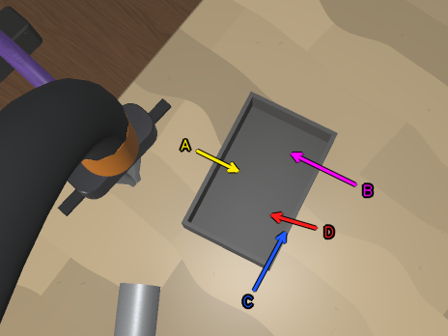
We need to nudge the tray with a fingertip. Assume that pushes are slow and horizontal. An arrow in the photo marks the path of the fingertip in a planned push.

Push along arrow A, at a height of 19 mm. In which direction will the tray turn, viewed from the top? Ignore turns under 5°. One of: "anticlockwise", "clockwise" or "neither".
neither
